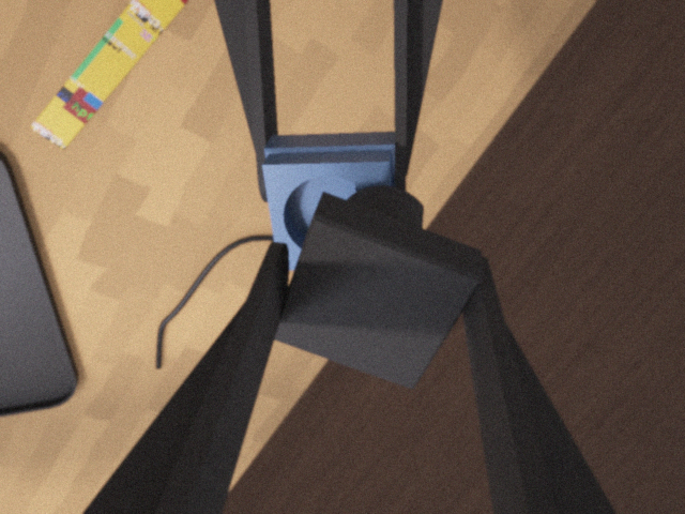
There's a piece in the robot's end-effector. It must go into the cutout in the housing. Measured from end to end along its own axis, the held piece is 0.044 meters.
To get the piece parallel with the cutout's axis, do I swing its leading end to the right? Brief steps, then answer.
Leading end at (383, 226)
30 mm back along its center line: (373, 281)
If it were straight, that would be at (380, 279)
The difference has a component of 6.5 px to the left
At about 3.62 px/mm, that's 6.5 / 3.62 = 1.8 mm
Its back end leans asin(1.8 / 30) = 3° that way, so its leading end points to the right
=> no

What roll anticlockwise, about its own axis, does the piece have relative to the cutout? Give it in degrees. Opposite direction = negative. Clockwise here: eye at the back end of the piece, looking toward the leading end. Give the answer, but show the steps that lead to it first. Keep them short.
Across its leading end, its midline runs from (352, 215) to (414, 238)
Matched to the cutout, that would run from (350, 226) to (417, 227)
So it's rolled about 22° clockwise
=> -22

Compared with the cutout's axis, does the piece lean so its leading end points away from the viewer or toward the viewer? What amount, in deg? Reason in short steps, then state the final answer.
Leading end at (383, 226)
30 mm back along its center line: (373, 281)
If it were straight, that would be at (380, 279)
The difference has a component of 2.4 px away from the viewer
At about 2.97 px/mm, that's 2.4 / 2.97 = 0.8 mm
Its back end leans asin(0.8 / 30) = 2° that way, so its leading end points toward the viewer
=> toward, 2 degrees
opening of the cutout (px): (330, 220)
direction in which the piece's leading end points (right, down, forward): [0.15, -0.55, 0.82]
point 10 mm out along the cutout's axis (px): (326, 235)
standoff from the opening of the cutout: 1.9 mm
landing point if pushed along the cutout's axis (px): (383, 223)
